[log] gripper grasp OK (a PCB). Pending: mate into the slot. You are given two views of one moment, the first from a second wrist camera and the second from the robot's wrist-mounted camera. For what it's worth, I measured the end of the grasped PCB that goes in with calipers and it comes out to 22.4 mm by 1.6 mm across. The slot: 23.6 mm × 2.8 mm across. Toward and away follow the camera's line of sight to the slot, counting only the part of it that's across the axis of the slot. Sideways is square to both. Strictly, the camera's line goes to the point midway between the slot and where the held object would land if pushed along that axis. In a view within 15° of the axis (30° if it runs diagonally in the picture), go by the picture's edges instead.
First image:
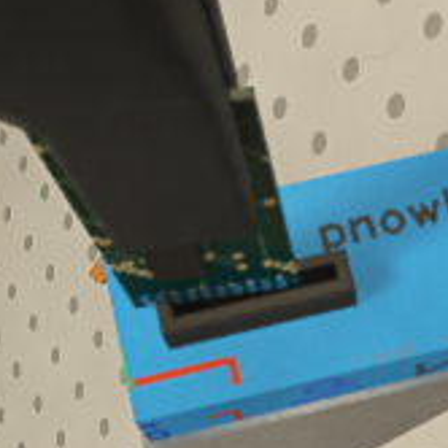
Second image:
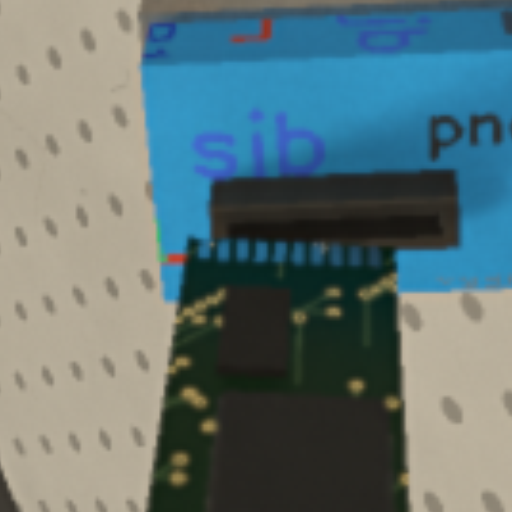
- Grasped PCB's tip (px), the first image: [217, 292]
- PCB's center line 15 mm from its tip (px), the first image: [197, 246]
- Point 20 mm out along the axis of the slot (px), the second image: [334, 344]
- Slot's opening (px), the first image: [253, 290]
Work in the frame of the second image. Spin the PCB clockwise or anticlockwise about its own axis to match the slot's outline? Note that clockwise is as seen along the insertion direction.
Anticlockwise
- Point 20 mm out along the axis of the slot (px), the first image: [232, 228]
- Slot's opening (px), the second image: [334, 229]
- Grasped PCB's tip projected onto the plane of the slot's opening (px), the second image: [292, 233]
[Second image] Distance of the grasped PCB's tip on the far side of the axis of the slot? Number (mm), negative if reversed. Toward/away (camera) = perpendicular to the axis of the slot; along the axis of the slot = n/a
0.6
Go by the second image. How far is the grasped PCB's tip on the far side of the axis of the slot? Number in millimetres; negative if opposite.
0.6
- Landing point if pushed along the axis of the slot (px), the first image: [220, 299]
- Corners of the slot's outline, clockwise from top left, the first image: [167, 300], [334, 261], [339, 280], [171, 319]
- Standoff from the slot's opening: 2.7 mm
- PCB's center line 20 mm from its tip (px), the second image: [285, 366]
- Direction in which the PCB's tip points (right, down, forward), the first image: [0.00, 0.26, 0.97]
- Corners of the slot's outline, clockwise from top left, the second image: [226, 222], [442, 214], [443, 236], [228, 245]
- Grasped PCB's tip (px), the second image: [291, 247]
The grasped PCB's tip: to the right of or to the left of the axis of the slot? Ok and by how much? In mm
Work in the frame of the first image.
Left, 4.7 mm
